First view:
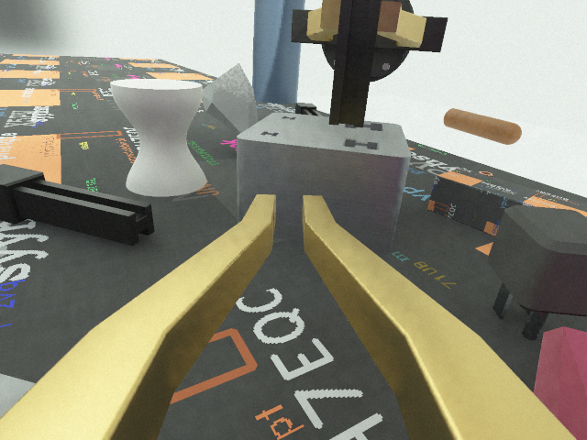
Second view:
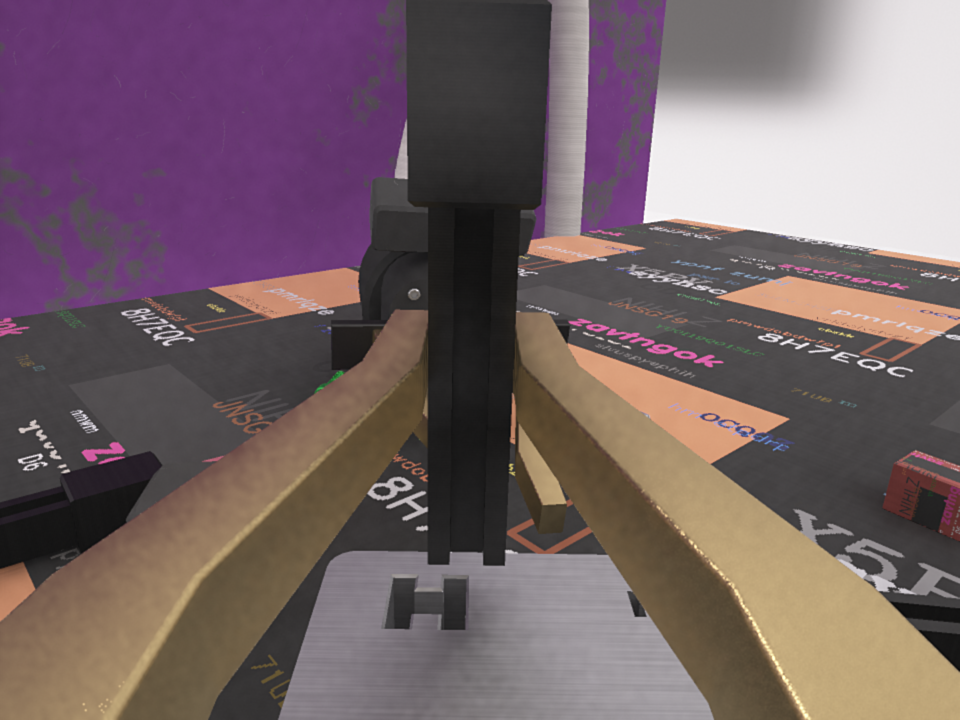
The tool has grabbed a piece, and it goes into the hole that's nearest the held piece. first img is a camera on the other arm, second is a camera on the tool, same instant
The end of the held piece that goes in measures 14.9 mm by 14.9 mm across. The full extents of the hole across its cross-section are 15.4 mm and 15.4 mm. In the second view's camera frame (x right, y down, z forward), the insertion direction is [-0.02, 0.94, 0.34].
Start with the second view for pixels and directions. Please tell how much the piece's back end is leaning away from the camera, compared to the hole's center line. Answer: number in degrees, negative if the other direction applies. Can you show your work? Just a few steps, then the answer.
If it were straight, the piece would be seen about 55° from end-on
It's seen about 56° from end-on
Its back end leans 56 - 55 = 1° further from the camera, so its tip points nearer to the camera
Answer: 1
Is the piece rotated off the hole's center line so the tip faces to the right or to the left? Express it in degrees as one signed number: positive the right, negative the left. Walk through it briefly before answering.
Tip at x=466, y=544
50 mm back along its center line: x=472, y=303
If it were straight, that would be at x=471, y=305
The difference has a component of 0.8 px to the right
At about 5.62 px/mm, that's 0.8 / 5.62 = 0.1 mm
Its back end leans asin(0.1 / 50) = 0° that way
Answer: 0
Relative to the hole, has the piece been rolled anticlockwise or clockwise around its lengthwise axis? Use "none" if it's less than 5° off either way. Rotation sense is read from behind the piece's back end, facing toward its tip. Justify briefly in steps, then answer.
Across its tip, its midline runs from x=429, y=543 to x=503, y=544
Matched to the hole, that would run from x=429, y=543 to x=503, y=544
So it's rolled about 0°
Answer: none
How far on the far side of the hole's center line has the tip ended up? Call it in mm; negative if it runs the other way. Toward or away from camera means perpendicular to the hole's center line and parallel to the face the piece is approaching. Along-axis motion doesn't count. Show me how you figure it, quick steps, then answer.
The second view: tip at x=466, y=544, hole at x=427, y=600
The first view: tip at x=347, y=122, hole at x=361, y=143
Let g be the gap along the axis, d the offset away from the second view's camera, and s the offset to the right in the second view
s ≈ 7.7 mm
In the second view it looks 10.5 mm out along the axis: 0.78 g + 0.63 d - 0.02 s = 10.5
In the first view it looks 8.5 mm out along the axis: 0.97 g - 0.23 d - 0.01 s = 8.5
Solving: g = 9.9 mm, d = 4.6 mm
Answer: 4.6
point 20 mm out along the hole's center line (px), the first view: x=367, y=99
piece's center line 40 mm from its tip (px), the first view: x=359, y=21
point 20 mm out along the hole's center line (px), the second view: x=427, y=514
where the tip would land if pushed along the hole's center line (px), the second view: x=465, y=584
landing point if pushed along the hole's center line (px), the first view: x=344, y=144
